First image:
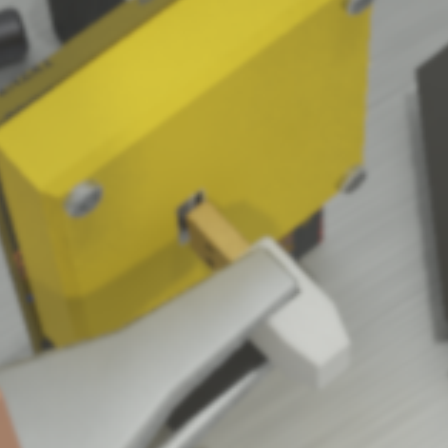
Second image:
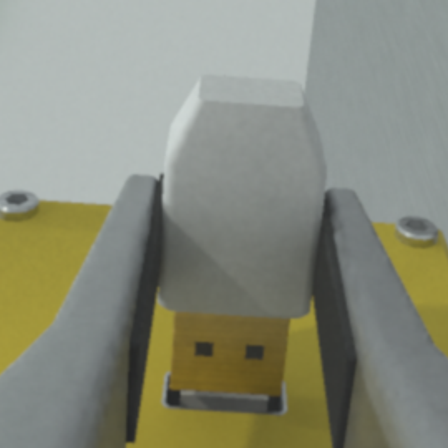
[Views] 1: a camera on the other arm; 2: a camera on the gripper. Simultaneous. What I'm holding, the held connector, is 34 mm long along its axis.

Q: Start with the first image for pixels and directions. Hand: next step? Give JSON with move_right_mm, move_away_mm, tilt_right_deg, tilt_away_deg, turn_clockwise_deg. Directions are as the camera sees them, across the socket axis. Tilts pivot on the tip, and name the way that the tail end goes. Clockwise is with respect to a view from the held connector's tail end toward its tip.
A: {"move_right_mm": -0.1, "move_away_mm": 0.0, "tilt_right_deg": 0, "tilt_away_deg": 0, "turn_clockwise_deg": 0}
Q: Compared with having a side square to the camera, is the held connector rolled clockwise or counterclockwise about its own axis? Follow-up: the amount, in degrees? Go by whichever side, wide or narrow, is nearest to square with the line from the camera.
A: Clockwise, 16.7°
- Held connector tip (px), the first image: (198, 223)
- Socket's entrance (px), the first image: (191, 217)
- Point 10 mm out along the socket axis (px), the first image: (230, 258)
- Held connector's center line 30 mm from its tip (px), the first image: (317, 349)
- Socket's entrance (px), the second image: (224, 392)
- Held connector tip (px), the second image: (225, 380)
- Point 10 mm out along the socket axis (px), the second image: (231, 316)
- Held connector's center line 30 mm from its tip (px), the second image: (247, 129)
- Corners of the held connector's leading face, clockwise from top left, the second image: (172, 363), (279, 369), (281, 398), (169, 391)
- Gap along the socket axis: 1.6 mm
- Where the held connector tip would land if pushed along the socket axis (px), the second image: (224, 392)
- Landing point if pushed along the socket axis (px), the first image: (191, 217)
